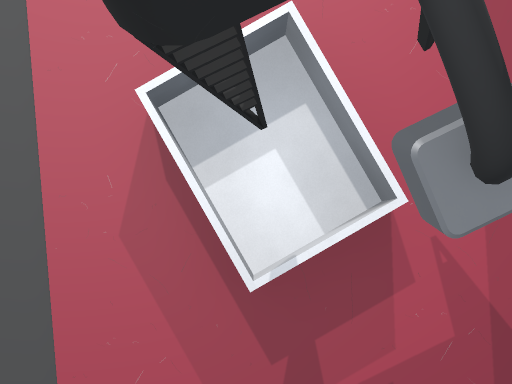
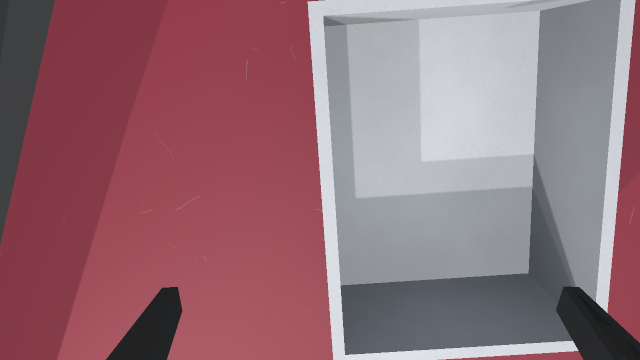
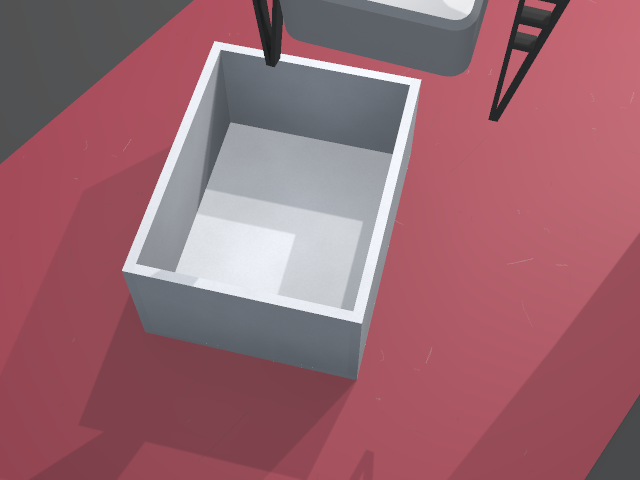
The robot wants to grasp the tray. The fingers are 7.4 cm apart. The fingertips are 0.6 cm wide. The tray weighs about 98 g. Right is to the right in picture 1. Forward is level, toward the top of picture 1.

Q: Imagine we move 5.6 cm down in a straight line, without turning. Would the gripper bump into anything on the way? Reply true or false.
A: false
